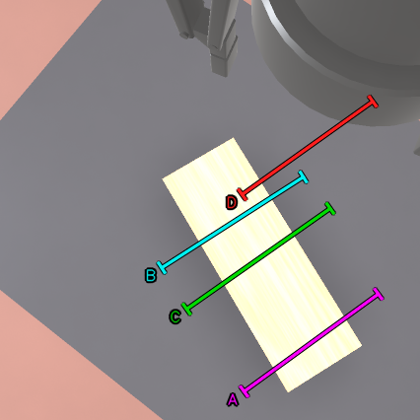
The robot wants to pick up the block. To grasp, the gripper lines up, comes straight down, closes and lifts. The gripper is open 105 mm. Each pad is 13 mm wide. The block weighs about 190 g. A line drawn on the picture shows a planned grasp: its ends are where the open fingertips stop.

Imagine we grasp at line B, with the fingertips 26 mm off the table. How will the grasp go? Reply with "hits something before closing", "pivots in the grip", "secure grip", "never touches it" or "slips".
secure grip
